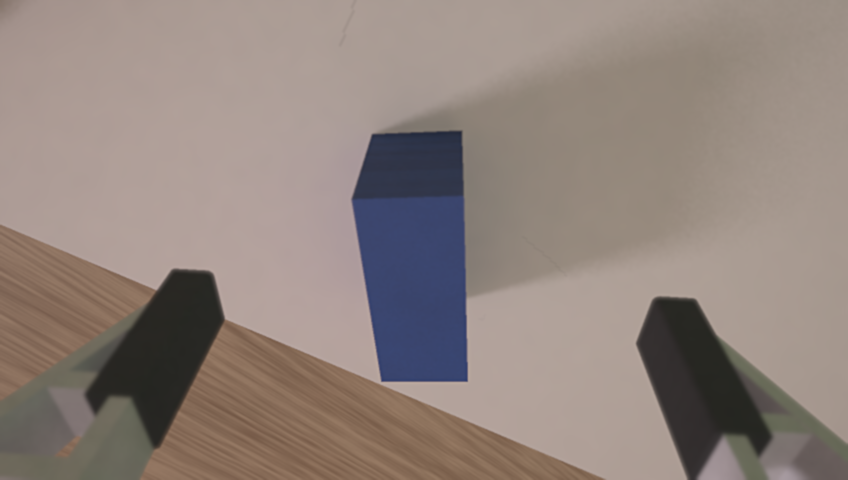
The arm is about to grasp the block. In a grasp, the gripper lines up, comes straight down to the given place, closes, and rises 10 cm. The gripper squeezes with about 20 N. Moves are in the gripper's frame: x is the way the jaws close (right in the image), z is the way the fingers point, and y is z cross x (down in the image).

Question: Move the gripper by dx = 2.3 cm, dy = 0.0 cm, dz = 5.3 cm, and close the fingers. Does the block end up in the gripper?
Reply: No

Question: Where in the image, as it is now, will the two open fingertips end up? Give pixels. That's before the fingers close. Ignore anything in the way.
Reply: (392, 157) and (674, 172)

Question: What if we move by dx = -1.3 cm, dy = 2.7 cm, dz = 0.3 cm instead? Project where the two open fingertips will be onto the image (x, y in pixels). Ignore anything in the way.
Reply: (185, 385) and (531, 406)

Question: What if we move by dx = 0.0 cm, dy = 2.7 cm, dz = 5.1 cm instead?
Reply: (307, 245) and (560, 259)

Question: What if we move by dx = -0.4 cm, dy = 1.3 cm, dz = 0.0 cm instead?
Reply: (210, 350) and (597, 373)

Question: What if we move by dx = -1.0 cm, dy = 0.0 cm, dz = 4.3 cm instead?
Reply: (245, 170) and (543, 186)

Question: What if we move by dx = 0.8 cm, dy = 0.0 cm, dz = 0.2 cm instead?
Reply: (274, 290) and (689, 314)

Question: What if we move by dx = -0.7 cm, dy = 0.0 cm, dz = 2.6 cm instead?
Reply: (235, 211) and (571, 229)
